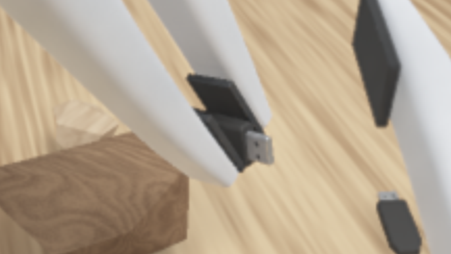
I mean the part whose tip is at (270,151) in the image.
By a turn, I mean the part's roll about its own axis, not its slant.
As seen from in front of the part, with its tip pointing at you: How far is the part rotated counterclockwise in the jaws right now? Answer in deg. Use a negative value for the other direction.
-28
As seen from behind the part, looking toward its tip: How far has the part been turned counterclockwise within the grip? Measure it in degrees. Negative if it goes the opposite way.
28
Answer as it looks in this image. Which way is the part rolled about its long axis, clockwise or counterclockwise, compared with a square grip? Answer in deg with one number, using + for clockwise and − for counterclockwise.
28
